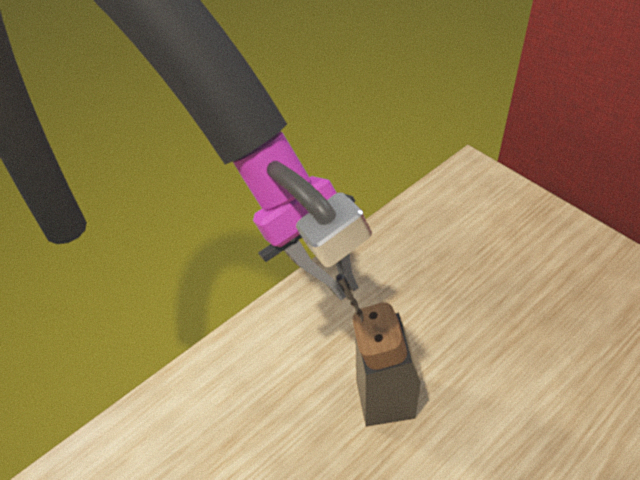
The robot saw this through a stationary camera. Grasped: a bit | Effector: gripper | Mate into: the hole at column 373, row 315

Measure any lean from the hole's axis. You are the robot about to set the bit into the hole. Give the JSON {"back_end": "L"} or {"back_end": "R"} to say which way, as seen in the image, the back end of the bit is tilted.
{"back_end": "L"}

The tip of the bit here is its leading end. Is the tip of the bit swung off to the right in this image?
Yes.

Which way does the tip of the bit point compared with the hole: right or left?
Right

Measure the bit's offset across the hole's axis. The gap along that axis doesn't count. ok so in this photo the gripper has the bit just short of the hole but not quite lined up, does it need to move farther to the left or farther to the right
farther to the right

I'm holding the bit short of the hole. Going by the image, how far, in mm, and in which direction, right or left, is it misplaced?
10.5 mm, left

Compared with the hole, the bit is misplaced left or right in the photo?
Left

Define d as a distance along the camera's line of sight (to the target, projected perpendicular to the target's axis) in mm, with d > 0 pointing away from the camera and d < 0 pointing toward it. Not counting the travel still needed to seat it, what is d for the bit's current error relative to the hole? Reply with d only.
-4.6
